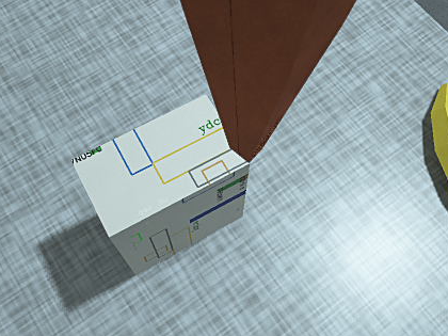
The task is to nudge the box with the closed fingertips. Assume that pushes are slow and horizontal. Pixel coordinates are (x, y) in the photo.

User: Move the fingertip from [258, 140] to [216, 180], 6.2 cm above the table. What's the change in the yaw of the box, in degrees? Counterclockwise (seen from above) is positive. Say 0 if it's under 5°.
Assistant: -9
